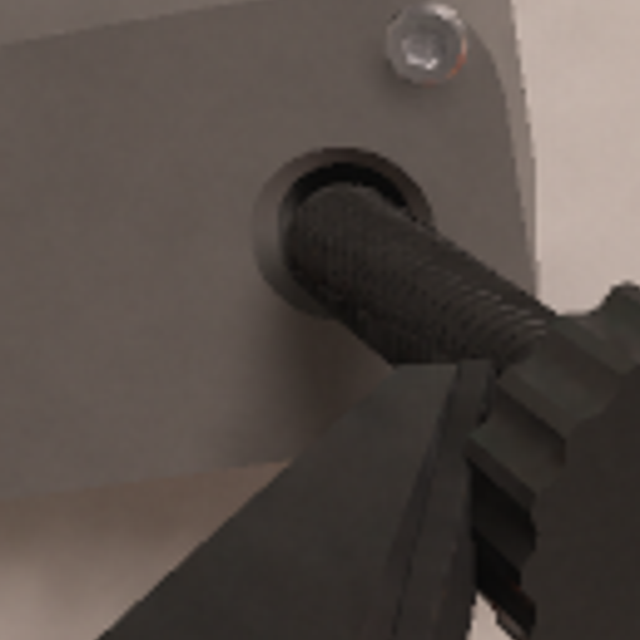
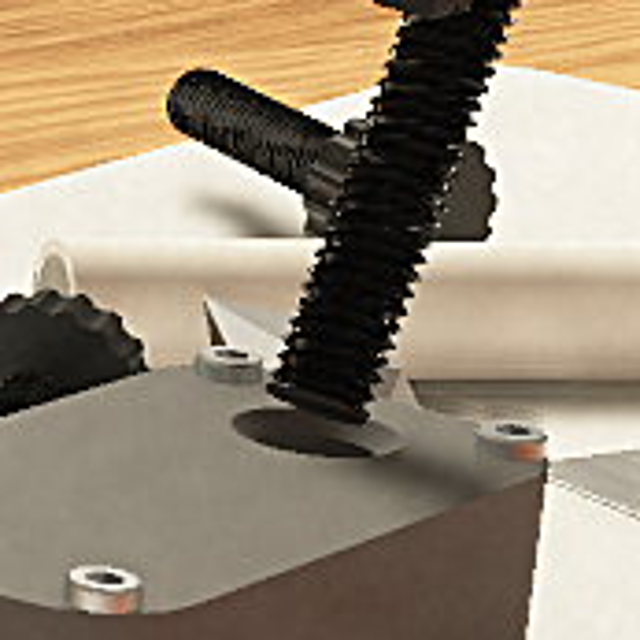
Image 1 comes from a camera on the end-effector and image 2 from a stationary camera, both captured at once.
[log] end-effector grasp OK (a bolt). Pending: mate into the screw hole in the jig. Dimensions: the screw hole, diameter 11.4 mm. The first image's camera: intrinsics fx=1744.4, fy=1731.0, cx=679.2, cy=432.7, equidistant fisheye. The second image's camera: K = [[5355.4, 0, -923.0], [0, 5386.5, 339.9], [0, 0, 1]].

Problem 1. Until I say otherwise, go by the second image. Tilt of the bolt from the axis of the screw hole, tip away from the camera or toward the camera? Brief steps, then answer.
If it were straight, the bolt would be seen about 74° from end-on
It's seen about 97° from end-on
Its tail end leans 97 - 74 = 23° away from the camera, so its tip points toward the camera
Answer: toward
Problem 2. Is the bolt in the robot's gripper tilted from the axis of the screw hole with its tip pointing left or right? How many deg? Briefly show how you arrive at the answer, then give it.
Tip at (314, 408)
30 mm back along its center line: (428, 99)
If it were straight, that would be at (352, 85)
The difference has a component of 77.7 px right
At about 11.37 px/mm, that's 77.7 / 11.37 = 6.8 mm
Its tail end leans asin(6.8 / 30) = 13° that way, so its tip points left
Answer: left, 13°
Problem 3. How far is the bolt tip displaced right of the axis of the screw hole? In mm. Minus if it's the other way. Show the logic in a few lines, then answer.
Tip at (314, 408), screw hole at (316, 431)
Gap along the axis ≈ 2.1 mm
Pushed straight in, it lands at (312, 430)
Its miss has a component of 4.7 px left
Scale that way ≈ 11.27 px/mm
Offset = 4.7 / 11.27 = 0.4 mm
Answer: -0.4
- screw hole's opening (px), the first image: (342, 236)
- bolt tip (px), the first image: (339, 239)
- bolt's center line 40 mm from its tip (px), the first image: (567, 414)
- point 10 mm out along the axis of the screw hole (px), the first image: (330, 281)
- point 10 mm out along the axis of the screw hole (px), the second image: (329, 325)
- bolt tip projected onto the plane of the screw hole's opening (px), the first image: (341, 230)
